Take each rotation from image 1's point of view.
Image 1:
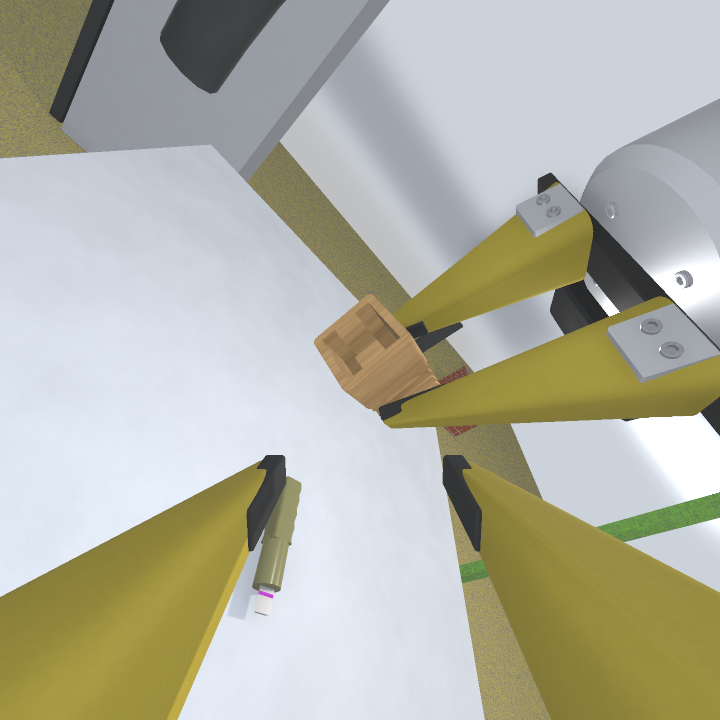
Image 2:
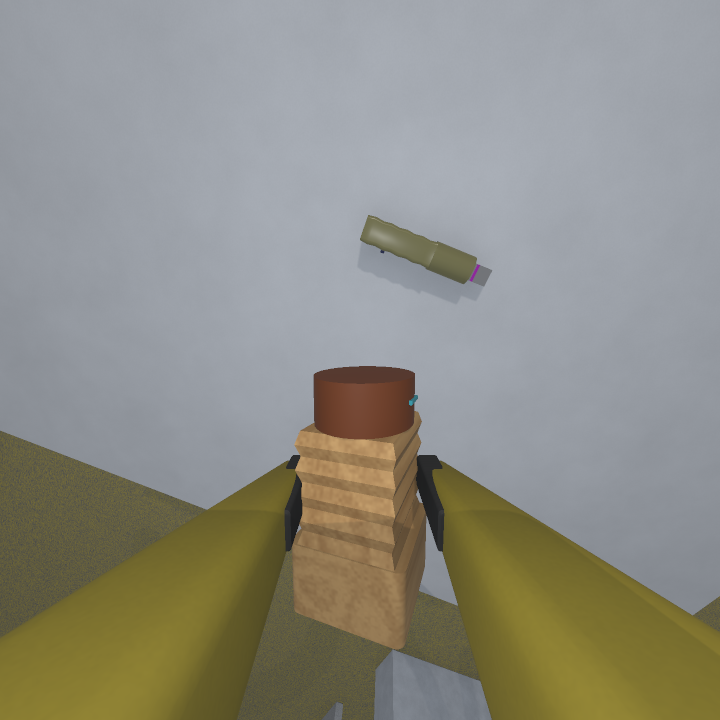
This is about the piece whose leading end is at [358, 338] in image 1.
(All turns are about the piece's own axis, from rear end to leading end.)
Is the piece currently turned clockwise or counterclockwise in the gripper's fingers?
counterclockwise
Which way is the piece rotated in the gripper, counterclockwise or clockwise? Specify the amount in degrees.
counterclockwise, 21 degrees
